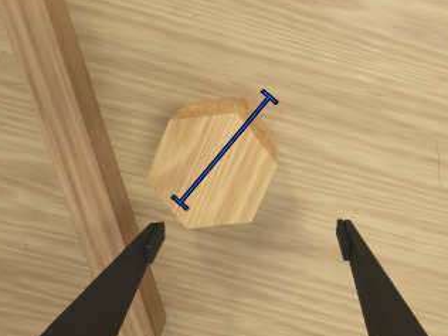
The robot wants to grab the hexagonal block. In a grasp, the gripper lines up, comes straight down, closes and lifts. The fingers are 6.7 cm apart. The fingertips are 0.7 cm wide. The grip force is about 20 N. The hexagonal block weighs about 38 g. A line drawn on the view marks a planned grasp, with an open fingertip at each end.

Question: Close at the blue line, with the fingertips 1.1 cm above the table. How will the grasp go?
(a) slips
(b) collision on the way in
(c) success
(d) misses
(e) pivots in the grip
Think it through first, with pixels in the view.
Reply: Open fingertips: (180, 202) and (269, 96)
Way in: clear.
The fingers overlap it by 2.2 cm from their tips.
Width at the pads: 4.9 cm
Once gripped, the pads press on it about 15° from head-on.
Weight: about 38 g
Center of mass: (217, 156), 0.1 cm horizontally from the middle of where it's gripped
The pads can hold that.
Answer: c
